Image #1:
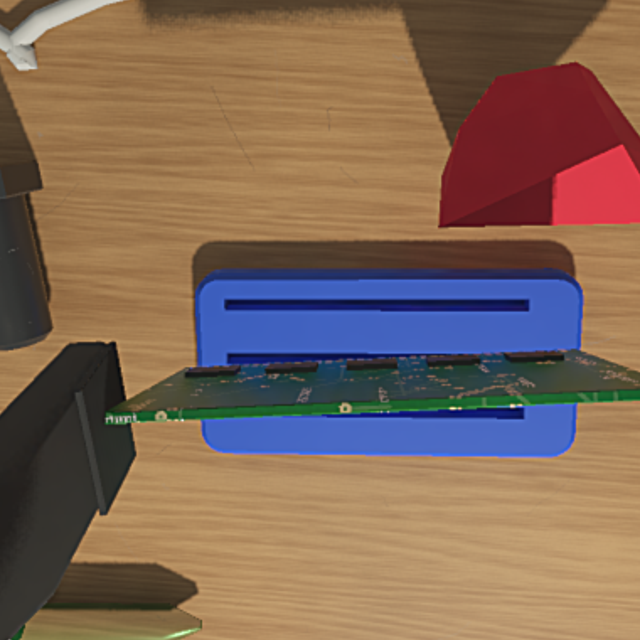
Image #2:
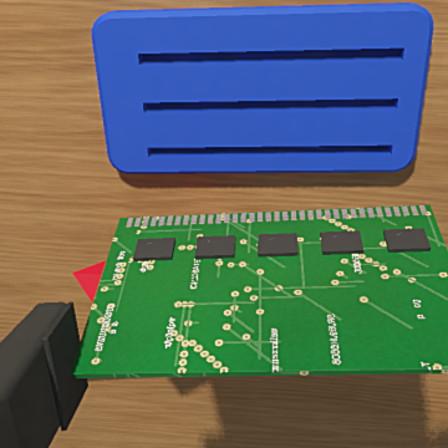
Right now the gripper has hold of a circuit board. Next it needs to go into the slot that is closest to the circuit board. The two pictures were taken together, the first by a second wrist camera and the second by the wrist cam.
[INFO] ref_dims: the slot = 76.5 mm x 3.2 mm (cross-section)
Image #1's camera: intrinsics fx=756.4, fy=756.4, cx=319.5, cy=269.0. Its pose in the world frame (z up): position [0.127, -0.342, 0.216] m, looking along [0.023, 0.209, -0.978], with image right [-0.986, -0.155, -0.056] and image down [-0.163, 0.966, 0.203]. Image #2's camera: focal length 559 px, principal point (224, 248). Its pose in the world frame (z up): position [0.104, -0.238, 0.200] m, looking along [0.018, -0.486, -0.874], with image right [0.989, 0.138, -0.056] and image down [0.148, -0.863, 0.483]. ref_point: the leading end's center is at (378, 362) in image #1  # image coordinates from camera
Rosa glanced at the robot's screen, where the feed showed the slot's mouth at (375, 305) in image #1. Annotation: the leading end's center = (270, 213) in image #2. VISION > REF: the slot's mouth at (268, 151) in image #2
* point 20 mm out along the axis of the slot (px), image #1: (376, 327)
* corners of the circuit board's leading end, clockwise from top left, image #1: (194, 366), (567, 349), (567, 357), (194, 374)
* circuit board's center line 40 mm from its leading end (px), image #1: (385, 396)
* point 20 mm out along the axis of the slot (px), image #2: (269, 174)
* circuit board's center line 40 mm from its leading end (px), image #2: (272, 341)
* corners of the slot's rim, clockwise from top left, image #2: (147, 147), (392, 145), (391, 155), (148, 157)
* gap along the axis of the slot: 4.52 cm
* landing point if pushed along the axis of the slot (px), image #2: (268, 152)
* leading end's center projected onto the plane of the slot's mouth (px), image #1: (375, 304)
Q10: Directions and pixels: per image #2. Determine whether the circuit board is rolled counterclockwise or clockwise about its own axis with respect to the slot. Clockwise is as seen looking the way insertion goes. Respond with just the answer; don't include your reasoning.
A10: counterclockwise
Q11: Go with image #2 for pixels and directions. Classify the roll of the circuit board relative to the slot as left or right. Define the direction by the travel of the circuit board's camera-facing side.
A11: left
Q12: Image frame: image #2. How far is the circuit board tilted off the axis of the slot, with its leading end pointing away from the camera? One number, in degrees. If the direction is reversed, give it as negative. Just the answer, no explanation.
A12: -12
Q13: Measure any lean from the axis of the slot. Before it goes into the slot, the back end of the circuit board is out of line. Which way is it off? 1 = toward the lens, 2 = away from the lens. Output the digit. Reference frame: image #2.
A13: 2
